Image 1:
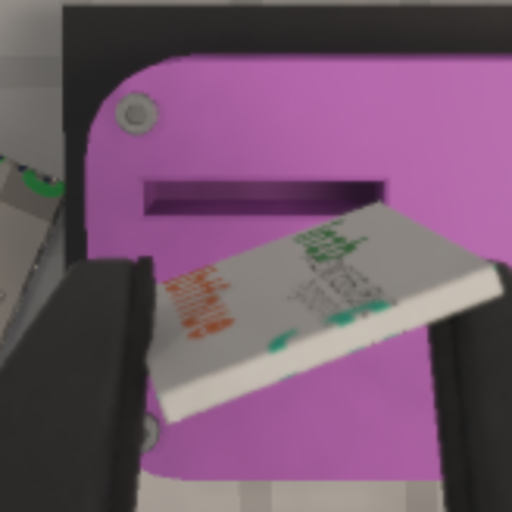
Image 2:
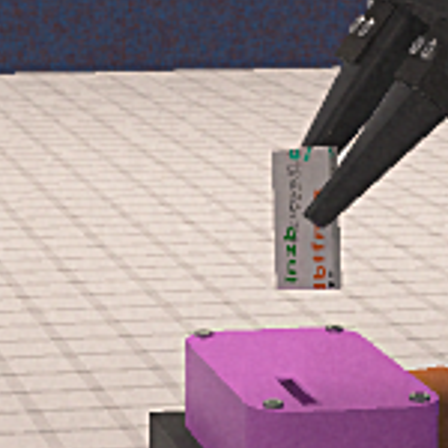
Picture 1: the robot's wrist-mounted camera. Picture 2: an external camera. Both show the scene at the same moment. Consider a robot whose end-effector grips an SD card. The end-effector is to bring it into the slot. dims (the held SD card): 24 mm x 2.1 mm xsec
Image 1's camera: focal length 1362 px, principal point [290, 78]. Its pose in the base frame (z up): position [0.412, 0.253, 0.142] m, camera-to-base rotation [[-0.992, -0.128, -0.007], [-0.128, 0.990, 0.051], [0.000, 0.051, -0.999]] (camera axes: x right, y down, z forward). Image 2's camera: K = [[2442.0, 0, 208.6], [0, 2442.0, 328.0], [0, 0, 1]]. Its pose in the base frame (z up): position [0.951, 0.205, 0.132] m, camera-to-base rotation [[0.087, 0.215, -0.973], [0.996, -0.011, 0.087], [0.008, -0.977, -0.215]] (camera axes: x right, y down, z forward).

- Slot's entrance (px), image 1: [263, 198]
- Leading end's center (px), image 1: [258, 258]
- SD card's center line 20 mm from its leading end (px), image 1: [300, 305]
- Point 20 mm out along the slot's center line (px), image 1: [259, 229]
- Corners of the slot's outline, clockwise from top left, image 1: [142, 181], [384, 181], [384, 216], [142, 216]
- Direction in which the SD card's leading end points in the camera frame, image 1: [-0.18, -0.04, 0.98]
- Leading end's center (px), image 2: [308, 289]
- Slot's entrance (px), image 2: [298, 391]
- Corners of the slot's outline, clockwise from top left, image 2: [276, 378], [292, 377], [320, 404], [304, 404]
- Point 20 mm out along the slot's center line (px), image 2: [299, 305]
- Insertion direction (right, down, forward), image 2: [-0.01, 0.98, 0.22]
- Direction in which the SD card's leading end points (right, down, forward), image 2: [0.04, 1.00, 0.04]
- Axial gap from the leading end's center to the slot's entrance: 24 mm
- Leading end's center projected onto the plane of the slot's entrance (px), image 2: [306, 390]
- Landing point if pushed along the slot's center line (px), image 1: [263, 217]
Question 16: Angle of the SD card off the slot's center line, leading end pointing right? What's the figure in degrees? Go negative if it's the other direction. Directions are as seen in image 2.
+3
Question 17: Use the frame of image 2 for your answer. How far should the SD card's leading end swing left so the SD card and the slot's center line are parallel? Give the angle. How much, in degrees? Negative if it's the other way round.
+3
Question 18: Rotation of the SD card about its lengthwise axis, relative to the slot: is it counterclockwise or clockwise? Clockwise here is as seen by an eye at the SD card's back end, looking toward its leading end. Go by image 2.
Counterclockwise
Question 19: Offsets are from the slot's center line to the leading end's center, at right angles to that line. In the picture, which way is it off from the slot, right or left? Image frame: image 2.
right
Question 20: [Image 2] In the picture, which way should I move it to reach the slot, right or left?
left
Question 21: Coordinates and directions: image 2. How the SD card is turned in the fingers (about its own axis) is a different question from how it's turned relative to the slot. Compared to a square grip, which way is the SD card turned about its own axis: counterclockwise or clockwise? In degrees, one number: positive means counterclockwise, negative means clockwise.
+19
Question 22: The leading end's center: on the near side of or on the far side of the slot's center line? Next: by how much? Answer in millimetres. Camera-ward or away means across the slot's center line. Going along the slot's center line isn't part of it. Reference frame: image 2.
Far side, 1 mm
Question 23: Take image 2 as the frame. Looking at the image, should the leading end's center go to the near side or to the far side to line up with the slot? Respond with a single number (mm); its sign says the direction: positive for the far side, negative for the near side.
-1
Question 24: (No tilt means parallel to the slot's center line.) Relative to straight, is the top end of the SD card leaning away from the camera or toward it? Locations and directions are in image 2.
It leans 10 degrees away from the camera.
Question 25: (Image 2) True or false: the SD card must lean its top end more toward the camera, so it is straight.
True
